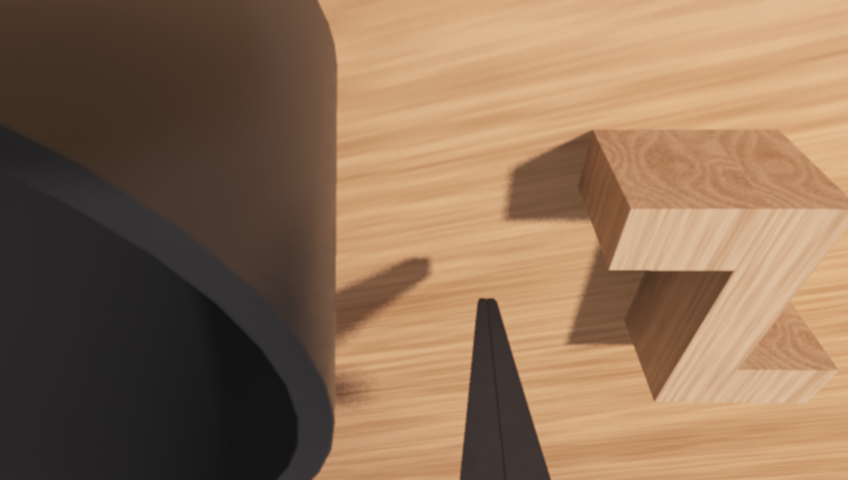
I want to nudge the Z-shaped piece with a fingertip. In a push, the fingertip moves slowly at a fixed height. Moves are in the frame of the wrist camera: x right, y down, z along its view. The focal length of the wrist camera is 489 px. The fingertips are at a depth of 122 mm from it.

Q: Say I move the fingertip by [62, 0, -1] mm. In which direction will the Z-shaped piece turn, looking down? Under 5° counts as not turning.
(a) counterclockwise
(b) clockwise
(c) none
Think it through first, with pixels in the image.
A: The push goes from [485, 305] to [736, 306].
In the image, it goes mostly right.
The center of mass is at [710, 279]. Projected to the push's height, it's at [725, 307].
The push's line passes through the center of mass.
Pushing right, through the center of mass, slides it with almost no turn.
Answer: c

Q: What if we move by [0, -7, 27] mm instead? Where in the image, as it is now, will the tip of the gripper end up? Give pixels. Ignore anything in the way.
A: [474, 272]
